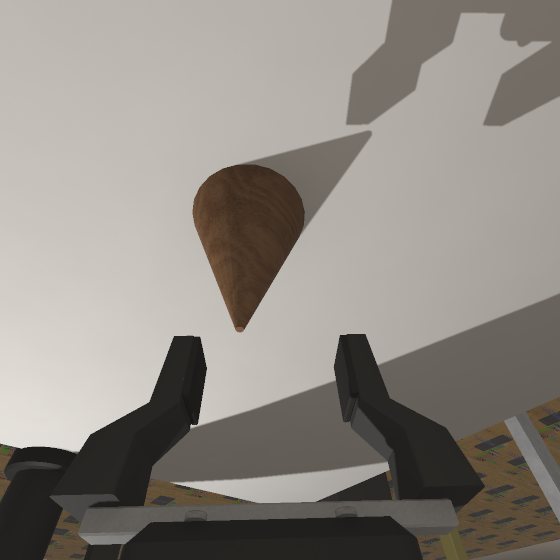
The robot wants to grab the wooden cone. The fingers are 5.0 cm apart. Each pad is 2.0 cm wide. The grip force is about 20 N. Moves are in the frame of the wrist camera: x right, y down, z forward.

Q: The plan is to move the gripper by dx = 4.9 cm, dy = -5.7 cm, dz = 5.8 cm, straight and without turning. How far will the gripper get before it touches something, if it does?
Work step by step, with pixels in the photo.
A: Path of the gripper's tip: [270, 351] to [363, 225]
Height above the table: 10.7 cm to 2.8 cm
After 1.9 cm, a finger hits the wooden cone at [235, 329].
Answer: About 1.9 cm

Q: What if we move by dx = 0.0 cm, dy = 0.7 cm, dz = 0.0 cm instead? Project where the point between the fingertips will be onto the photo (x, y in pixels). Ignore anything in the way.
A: [270, 370]

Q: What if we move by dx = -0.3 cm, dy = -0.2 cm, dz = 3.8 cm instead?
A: [266, 332]

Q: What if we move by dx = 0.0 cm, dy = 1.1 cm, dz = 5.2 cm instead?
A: [273, 352]

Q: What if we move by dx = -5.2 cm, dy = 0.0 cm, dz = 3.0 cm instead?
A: [161, 338]
